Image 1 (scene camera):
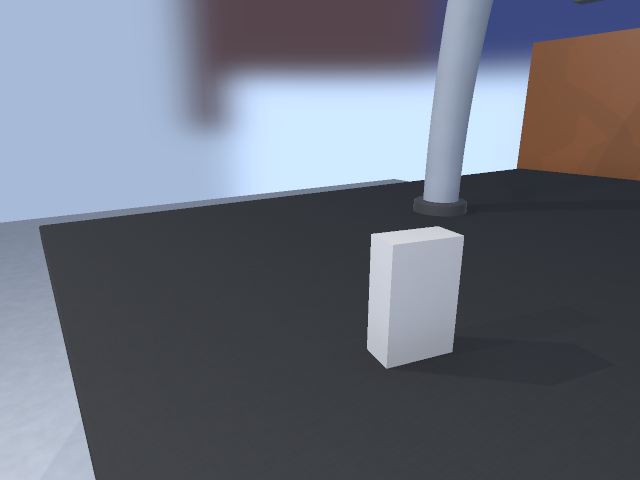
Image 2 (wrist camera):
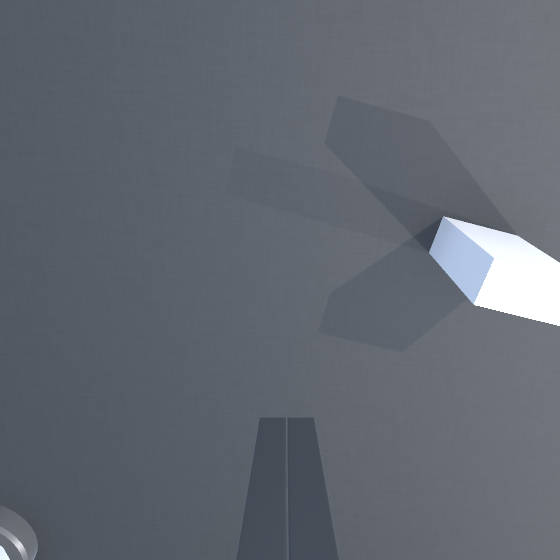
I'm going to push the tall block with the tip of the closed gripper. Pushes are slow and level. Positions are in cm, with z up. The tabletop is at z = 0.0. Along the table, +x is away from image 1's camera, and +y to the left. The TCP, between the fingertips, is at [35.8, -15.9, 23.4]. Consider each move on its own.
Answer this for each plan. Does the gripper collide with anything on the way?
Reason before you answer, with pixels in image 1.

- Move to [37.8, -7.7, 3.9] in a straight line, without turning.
Path of the gripper's tip: [590, 0] to [437, 263]
Height above the table: 23.4 cm to 3.9 cm
Nothing is in the way.
Answer: No

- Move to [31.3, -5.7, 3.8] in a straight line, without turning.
Path of the gripper's tip: [590, 0] to [434, 295]
Height above the table: 23.4 cm to 3.8 cm
After 19.2 cm, a finger hits the tall block at [442, 227].
Answer: Yes
